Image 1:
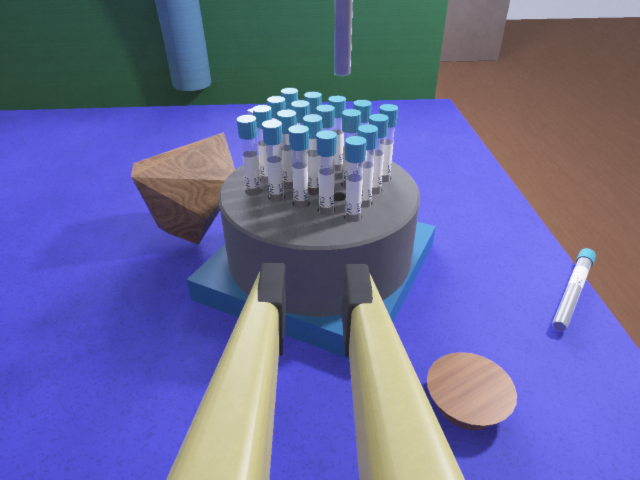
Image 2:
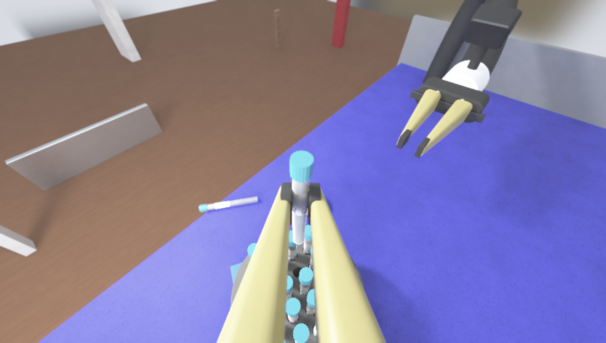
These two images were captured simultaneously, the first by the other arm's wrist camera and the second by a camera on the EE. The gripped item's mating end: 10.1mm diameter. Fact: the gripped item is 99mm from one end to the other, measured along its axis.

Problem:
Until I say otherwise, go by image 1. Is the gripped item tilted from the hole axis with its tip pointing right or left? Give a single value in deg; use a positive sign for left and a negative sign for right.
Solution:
0
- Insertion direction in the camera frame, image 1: [0.01, 0.81, 0.59]
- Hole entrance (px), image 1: (338, 196)
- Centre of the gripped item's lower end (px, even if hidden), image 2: (298, 239)
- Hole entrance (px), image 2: (298, 272)
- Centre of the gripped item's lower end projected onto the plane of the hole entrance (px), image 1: (339, 196)
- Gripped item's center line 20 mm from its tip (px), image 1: (342, 39)
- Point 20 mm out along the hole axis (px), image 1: (338, 171)
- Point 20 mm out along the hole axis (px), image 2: (298, 266)
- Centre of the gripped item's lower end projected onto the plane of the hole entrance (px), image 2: (297, 271)
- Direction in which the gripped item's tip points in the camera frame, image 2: [-0.03, 0.65, 0.76]
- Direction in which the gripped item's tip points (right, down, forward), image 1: [0.01, 0.81, 0.59]
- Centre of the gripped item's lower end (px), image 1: (342, 73)
